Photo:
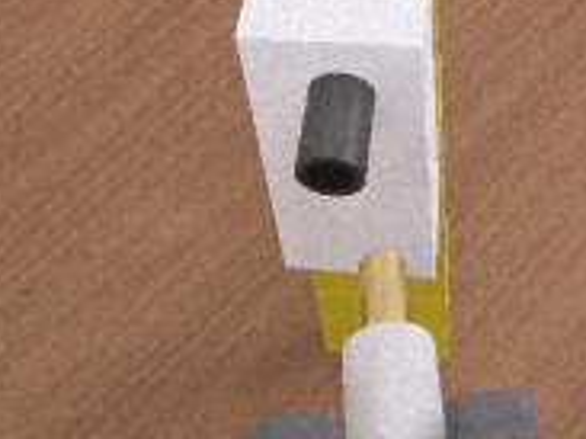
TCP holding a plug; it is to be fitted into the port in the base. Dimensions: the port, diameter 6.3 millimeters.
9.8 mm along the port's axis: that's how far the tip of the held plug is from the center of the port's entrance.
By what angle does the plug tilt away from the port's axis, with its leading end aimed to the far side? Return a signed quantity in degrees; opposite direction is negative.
11
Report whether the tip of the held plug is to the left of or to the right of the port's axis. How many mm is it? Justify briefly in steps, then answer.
Leading end at (381, 259), port at (330, 177)
Gap along the axis ≈ 9.8 mm
Pushed straight in, it lands at (388, 180)
Its miss has a component of 58.5 px right
Scale that way ≈ 7.84 px/mm
Offset = 58.5 / 7.84 = 7.5 mm
=> 7.5 mm right
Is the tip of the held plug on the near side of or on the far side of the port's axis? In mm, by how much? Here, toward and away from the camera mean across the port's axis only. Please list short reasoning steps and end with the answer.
Leading end at (381, 259), port at (330, 177)
Gap along the axis ≈ 9.8 mm
Pushed straight in, it lands at (388, 180)
Its miss has a component of 4.8 px to the near side
Scale that way ≈ 4.17 px/mm
Offset = 4.8 / 4.17 = 1.2 mm
=> 1.2 mm to the near side
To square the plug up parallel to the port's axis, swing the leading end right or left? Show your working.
Leading end at (381, 259)
10 mm back along its center line: (387, 342)
If it were straight, that would be at (372, 350)
The difference has a component of 14.1 px right
At about 8.97 px/mm, that's 14.1 / 8.97 = 1.6 mm
Its back end leans asin(1.6 / 10) = 9° that way, so its leading end points left
=> right
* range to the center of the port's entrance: 15.1 cm
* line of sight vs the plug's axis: 54°
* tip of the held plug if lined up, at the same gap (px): (318, 255)
